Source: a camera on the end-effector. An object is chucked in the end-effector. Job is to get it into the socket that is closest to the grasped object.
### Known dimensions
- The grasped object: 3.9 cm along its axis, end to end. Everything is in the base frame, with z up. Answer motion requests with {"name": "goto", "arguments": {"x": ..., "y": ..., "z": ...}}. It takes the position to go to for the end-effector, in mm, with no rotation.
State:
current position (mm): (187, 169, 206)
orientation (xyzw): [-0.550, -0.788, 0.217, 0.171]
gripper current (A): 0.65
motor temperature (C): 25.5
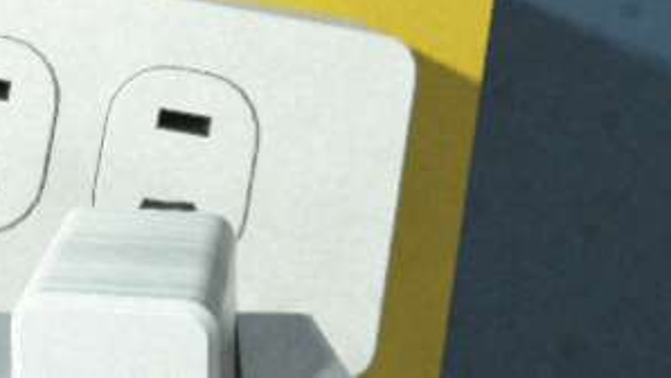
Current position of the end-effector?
(187, 169, 206)
